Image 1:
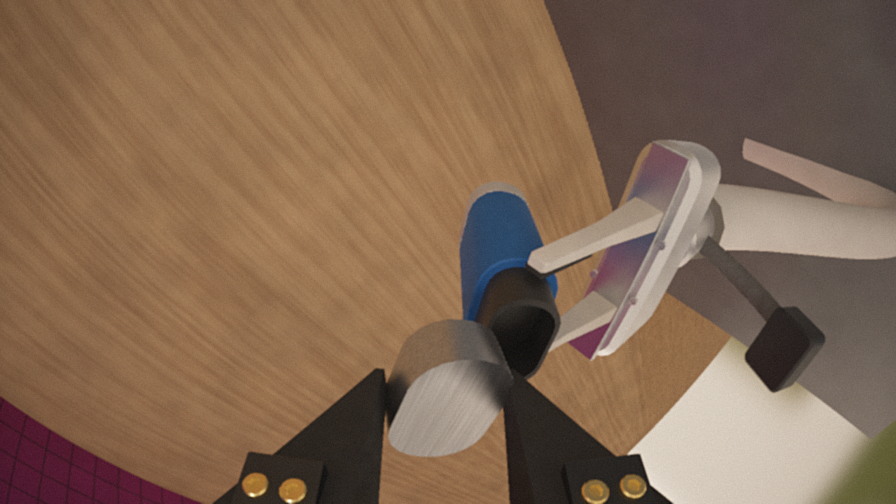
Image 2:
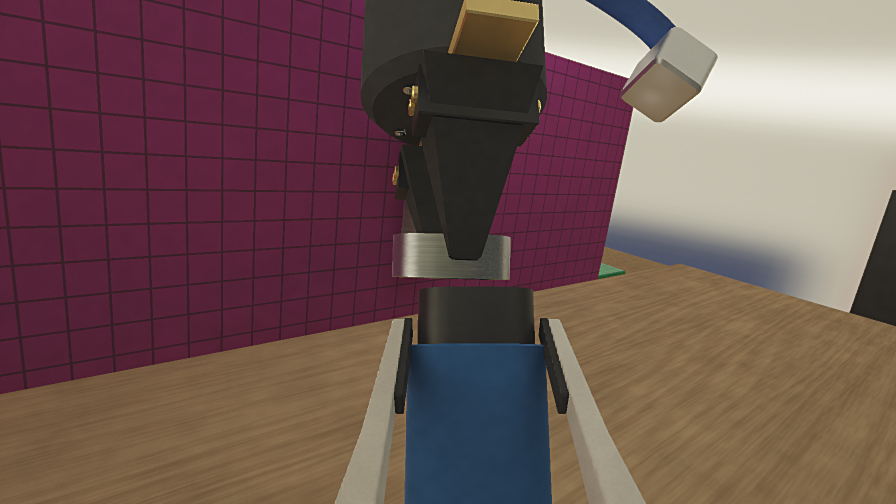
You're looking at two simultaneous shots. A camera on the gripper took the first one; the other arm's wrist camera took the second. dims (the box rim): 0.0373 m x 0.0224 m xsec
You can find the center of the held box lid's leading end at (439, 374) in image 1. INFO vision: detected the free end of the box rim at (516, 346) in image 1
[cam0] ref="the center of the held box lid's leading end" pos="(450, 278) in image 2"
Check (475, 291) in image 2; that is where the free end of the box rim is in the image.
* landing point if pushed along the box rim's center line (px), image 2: (450, 301)
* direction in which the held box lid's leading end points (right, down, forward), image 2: [-0.03, 1.00, -0.04]
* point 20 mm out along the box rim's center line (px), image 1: (525, 394)
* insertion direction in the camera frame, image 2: [0.00, 0.97, -0.23]
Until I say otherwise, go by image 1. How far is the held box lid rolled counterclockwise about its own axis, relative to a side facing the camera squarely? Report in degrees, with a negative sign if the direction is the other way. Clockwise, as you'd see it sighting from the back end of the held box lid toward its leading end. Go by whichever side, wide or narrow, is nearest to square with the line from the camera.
-29
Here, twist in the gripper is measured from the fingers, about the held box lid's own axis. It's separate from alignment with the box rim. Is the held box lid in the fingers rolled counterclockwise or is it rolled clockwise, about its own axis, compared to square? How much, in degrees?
clockwise, 21°
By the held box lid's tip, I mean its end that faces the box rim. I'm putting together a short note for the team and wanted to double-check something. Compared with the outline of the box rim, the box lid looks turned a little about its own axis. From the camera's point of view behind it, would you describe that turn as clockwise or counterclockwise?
Clockwise
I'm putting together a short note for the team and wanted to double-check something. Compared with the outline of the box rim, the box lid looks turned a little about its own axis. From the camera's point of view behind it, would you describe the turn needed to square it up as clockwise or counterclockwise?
Counterclockwise
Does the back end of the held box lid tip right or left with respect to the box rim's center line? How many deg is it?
right, 11°
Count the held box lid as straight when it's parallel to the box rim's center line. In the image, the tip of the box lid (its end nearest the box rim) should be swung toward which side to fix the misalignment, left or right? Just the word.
right
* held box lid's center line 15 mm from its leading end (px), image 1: (448, 413)
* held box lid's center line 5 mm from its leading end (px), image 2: (451, 265)
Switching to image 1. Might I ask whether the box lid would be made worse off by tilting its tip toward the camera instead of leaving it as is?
Yes
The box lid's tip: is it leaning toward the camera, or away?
toward
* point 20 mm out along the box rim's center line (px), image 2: (474, 232)
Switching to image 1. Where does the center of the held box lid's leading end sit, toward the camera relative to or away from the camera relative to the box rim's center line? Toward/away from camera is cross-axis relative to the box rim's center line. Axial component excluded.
away
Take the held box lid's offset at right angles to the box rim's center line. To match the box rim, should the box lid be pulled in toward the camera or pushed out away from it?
Pulled in
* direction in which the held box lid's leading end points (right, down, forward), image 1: [-0.19, -0.53, 0.83]
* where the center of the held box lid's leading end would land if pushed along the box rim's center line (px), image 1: (439, 354)
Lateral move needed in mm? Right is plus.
24.4 mm
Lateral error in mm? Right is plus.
-24.4 mm
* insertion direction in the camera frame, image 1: [0.00, -0.53, 0.85]
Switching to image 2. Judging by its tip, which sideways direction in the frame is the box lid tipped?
Left
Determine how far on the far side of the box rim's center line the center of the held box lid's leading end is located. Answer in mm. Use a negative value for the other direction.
22.8
